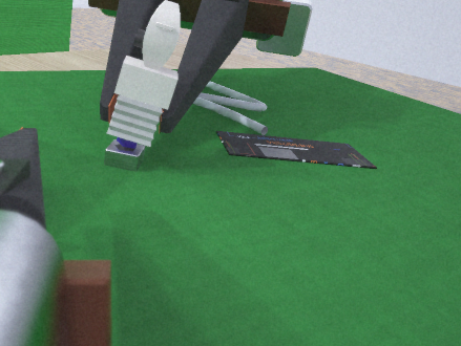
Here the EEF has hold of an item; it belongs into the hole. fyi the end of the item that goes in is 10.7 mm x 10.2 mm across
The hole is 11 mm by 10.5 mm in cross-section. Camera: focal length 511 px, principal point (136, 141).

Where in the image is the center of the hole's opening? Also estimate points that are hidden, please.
(125, 147)
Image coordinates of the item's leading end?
(127, 143)
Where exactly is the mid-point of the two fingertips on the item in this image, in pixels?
(134, 119)
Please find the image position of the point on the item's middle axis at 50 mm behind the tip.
(157, 48)
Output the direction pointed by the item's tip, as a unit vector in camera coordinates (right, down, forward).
[-0.29, 0.89, 0.35]
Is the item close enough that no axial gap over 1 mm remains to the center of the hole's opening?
Yes
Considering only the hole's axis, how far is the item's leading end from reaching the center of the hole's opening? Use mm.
0.9 mm
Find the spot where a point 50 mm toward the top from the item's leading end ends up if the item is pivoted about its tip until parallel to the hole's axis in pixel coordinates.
(139, 44)
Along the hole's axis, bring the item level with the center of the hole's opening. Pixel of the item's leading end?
(126, 145)
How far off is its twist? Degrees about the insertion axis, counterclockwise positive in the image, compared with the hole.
+10.0
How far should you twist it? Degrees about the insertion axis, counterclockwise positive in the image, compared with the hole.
-10.0
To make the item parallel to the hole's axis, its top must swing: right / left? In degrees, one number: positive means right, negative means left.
-9.9
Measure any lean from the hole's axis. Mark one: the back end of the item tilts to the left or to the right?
right
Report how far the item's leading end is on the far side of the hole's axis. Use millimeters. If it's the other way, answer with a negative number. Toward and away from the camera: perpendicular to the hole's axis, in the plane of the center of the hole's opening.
2.5
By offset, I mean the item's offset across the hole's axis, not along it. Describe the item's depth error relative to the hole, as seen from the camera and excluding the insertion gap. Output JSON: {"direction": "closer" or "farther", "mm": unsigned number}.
{"direction": "farther", "mm": 2.5}
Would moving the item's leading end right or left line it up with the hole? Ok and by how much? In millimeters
Left, 0.4 mm
